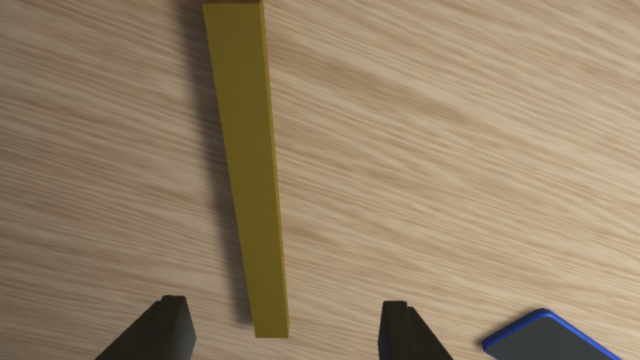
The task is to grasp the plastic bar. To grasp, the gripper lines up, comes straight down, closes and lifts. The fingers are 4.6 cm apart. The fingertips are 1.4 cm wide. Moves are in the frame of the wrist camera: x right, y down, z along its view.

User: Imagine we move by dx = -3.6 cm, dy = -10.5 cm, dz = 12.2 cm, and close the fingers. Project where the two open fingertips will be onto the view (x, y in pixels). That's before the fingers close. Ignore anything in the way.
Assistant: (192, 45) and (279, 46)

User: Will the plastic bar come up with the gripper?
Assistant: Yes
